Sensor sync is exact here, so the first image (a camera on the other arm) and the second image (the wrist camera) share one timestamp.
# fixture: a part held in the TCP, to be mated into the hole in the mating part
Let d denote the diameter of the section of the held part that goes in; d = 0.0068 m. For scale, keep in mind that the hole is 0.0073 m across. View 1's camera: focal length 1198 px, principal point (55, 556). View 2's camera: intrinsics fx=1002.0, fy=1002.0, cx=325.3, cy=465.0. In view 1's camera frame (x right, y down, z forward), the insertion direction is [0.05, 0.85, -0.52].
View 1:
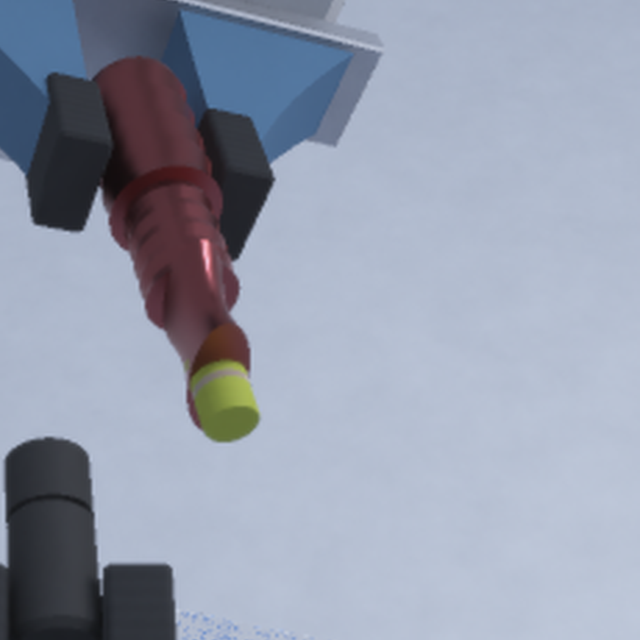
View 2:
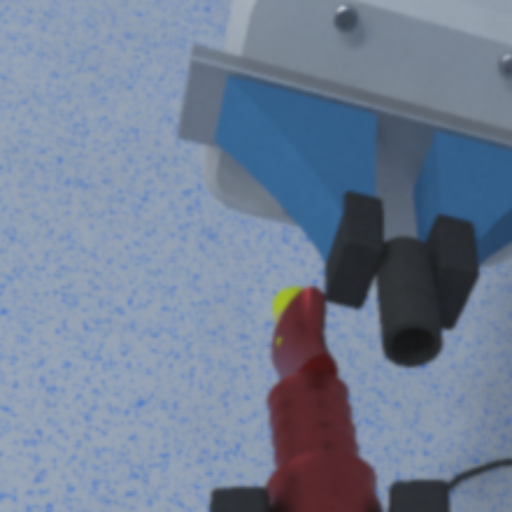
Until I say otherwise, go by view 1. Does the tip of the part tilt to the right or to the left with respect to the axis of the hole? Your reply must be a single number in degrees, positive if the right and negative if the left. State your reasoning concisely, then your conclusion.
Tip at (232, 424)
50 mm back along its center line: (145, 147)
If it were straight, that would be at (184, 134)
The difference has a component of 40.8 px to the left
At about 7.34 px/mm, that's 40.8 / 7.34 = 5.6 mm
Its back end leans asin(5.6 / 50) = 6° that way, so its tip points to the right
Answer: +6
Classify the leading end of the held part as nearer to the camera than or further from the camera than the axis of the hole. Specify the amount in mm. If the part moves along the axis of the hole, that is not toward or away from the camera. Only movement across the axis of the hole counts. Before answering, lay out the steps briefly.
View 1: tip at (232, 424), hole at (46, 463)
View 2: tip at (293, 302), hole at (412, 345)
Let g be the gap along the axis, d the offset away from view 1's camera, and s the offset to the right in view 1
s ≈ 21.9 mm
In view 1 it looks 3.2 mm out along the axis: 0.81 g - 0.58 d + 0.06 s = 3.2
In view 2 it looks -9.2 mm out along the axis: 0.67 g + 0.63 d - 0.39 s = -9.2
Solving: g = 0.9 mm, d = -2.0 mm
Answer: nearer, 2.0 mm
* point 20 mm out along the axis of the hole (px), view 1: (39, 334)
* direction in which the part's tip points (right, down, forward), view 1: [0.16, 0.82, -0.54]
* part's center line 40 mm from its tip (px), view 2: (324, 509)
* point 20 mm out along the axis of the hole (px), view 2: (423, 433)
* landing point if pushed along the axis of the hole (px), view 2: (293, 298)
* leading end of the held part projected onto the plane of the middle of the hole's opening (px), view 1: (233, 431)
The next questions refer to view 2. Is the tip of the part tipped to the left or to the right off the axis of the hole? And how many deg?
left, 5°
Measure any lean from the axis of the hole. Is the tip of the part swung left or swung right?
It's swung left.
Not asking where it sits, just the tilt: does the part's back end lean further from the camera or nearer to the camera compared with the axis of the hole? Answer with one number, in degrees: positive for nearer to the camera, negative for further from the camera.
-4
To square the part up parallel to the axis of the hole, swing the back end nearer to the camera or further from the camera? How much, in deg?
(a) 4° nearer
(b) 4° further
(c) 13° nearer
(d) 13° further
a
